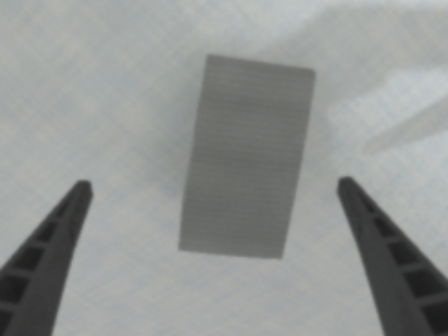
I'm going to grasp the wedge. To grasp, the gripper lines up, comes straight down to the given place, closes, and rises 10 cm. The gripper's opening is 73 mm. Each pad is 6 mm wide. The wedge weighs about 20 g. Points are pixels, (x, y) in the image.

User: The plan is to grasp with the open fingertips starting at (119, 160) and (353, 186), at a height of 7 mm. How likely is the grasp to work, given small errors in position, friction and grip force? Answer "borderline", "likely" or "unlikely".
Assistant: likely
